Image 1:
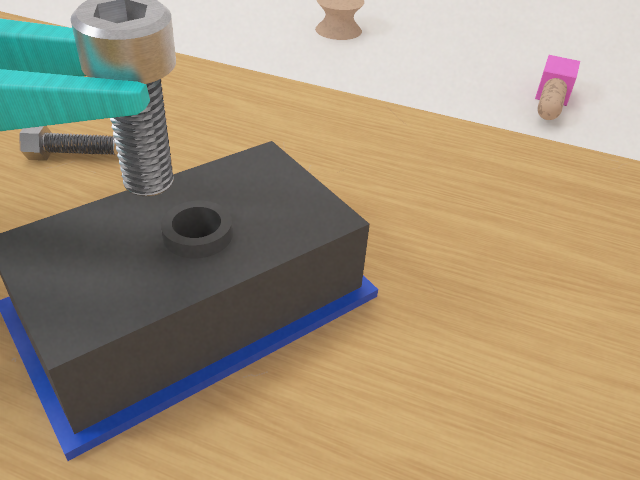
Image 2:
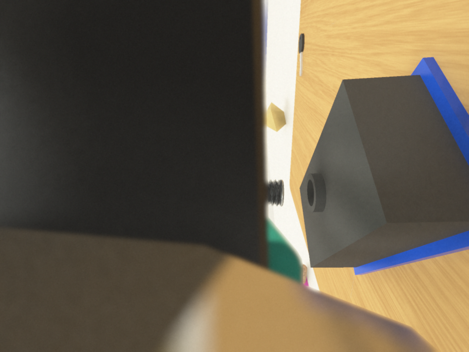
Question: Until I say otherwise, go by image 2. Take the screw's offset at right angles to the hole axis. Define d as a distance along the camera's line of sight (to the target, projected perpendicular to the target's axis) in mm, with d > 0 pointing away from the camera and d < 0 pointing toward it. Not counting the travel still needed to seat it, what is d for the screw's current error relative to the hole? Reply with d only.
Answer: -13.3
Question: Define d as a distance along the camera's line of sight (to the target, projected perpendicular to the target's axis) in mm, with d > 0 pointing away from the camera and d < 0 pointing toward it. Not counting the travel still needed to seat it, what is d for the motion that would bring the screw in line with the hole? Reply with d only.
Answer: 13.3
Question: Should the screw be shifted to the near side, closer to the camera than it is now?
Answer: No
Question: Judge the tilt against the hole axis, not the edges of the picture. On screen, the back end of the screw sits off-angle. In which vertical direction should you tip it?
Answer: Down
